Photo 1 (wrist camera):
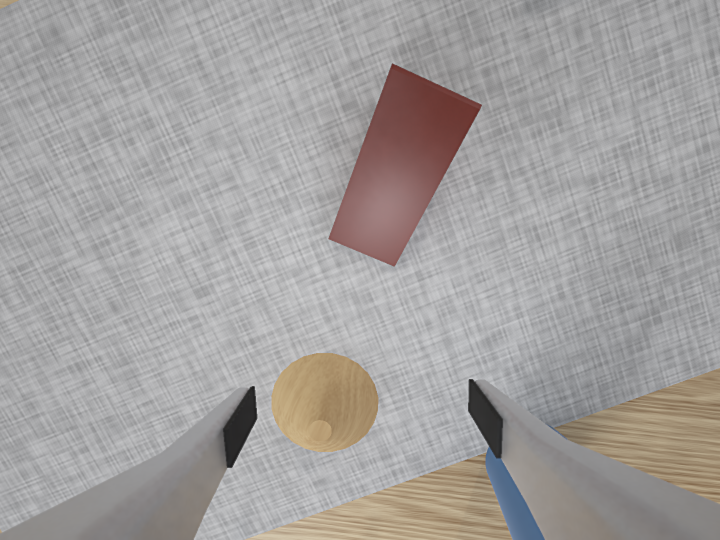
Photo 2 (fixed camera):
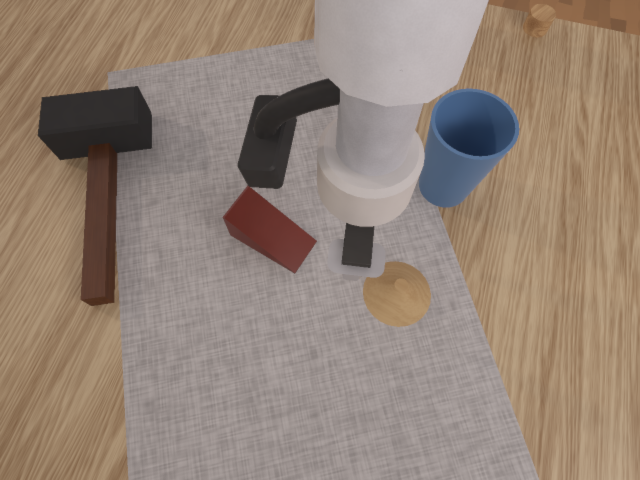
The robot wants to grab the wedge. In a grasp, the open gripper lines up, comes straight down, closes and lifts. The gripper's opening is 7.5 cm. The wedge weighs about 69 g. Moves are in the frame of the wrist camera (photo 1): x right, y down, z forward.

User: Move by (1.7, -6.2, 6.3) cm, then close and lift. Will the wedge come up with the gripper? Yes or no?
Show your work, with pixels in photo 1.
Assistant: Open fingertips: (323, 241) and (458, 237)
Their height above the table: 0.8 cm
Way in: clear.
The fingers overlap it by 0.7 cm from their tips.
They meet a corner or a slope.
That's too steep for friction to hold.
Answer: No
